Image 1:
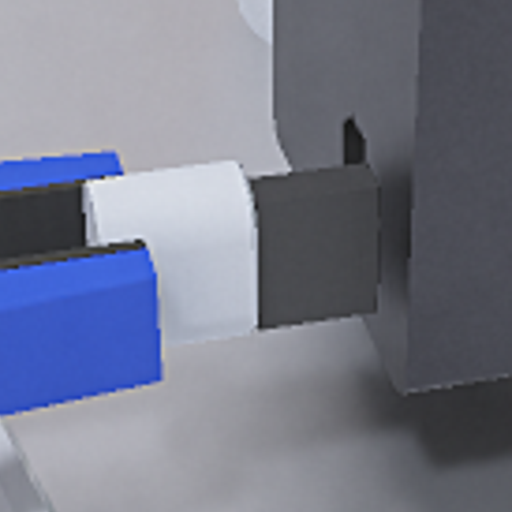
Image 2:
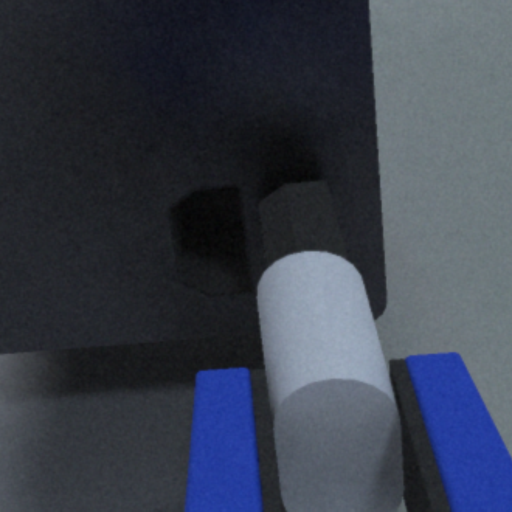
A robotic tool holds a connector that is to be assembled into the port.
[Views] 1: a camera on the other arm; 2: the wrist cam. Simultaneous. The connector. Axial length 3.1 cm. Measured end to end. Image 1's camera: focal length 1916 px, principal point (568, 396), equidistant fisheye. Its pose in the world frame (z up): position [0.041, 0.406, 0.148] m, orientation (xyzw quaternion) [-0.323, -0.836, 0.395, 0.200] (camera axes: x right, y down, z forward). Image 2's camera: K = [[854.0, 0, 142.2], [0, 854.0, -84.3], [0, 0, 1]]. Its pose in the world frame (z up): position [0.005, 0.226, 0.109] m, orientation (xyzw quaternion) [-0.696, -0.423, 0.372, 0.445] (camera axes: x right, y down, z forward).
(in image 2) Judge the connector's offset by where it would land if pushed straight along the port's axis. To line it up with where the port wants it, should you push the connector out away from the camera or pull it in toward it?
Push out
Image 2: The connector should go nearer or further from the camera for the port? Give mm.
Further, 1.0 mm.
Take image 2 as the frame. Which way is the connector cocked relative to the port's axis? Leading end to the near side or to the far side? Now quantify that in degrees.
0 deg
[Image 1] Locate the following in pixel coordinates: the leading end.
(369, 230)
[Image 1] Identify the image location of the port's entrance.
(353, 185)
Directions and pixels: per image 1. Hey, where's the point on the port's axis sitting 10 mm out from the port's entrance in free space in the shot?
(270, 196)
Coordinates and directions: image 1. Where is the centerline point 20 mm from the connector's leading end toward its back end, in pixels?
(194, 254)
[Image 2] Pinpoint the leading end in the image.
(296, 235)
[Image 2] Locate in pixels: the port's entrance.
(210, 243)
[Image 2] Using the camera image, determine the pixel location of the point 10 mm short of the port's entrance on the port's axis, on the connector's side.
(213, 300)
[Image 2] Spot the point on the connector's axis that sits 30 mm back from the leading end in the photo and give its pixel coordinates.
(337, 448)
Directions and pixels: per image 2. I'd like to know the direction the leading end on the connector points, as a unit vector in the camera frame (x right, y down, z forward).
[0.04, -0.33, 0.94]
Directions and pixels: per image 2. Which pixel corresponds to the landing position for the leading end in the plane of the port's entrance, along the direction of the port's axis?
(295, 229)
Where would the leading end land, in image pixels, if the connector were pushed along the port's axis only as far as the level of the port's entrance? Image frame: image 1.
(380, 228)
